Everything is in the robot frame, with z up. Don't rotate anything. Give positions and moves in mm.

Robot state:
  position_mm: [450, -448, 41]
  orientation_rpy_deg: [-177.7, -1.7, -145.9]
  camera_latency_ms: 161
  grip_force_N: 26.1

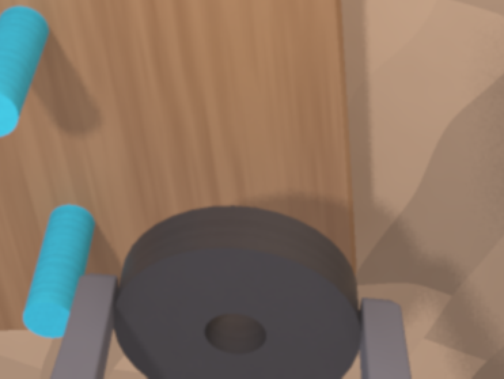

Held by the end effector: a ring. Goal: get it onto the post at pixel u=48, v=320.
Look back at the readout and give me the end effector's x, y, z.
[450, -448, 41]

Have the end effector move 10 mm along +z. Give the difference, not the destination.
[0, 0, 10]

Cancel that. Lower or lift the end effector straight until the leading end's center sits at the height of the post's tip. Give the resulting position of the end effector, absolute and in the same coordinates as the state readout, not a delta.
[450, -448, 38]
